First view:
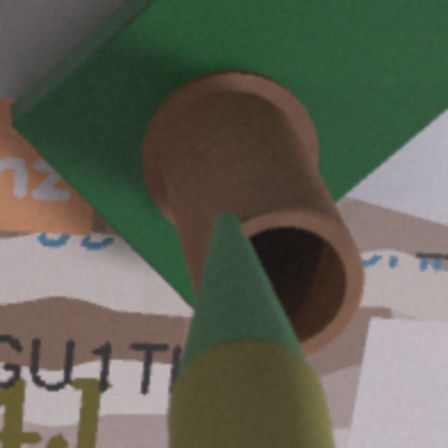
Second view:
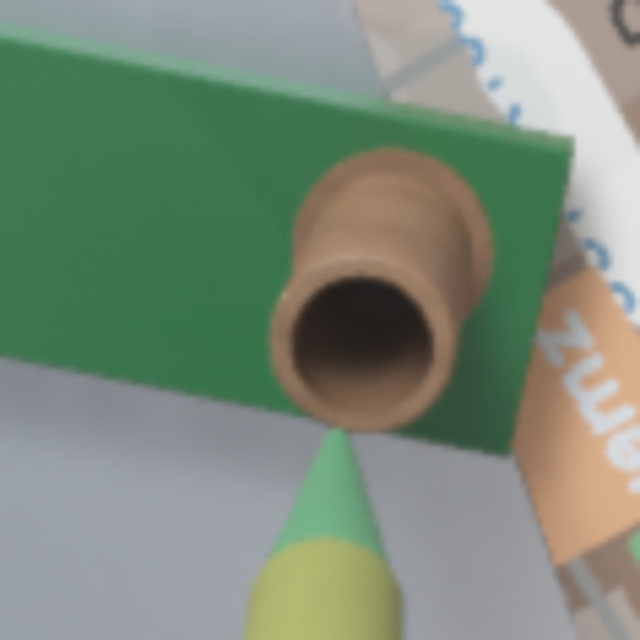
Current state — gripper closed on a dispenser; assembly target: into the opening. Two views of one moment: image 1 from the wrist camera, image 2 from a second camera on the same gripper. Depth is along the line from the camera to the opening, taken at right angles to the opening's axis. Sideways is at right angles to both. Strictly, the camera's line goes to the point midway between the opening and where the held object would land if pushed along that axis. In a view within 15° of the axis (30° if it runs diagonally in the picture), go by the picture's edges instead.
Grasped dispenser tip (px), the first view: [226, 222]
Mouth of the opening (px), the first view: [281, 287]
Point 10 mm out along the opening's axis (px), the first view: [298, 331]
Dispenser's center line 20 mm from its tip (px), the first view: [236, 312]
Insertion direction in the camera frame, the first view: [-0.10, -0.47, 0.88]
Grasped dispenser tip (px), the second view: [337, 440]
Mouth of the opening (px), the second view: [362, 345]
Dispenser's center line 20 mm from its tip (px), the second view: [332, 525]
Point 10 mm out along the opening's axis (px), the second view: [352, 375]
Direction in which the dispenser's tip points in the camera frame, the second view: [0.00, -0.37, 0.93]
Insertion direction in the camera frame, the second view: [0.07, -0.32, 0.95]
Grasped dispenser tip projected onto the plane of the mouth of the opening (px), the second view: [338, 439]
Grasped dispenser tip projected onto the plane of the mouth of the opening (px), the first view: [226, 221]
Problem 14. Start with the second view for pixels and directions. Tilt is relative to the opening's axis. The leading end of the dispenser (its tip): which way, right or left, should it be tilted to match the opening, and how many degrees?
Right, 5°
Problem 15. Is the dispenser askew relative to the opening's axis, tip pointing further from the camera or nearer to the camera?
Nearer
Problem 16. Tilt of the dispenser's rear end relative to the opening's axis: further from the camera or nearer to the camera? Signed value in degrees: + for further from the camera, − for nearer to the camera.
2
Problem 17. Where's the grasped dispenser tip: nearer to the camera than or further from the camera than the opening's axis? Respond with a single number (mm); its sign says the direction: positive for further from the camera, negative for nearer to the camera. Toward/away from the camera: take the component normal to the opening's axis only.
8.9
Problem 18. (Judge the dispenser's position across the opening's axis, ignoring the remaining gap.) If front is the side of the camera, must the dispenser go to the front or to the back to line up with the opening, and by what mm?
To the front, 8.9 mm.
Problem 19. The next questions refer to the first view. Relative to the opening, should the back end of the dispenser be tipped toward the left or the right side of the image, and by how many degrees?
Toward the right side, 5 degrees
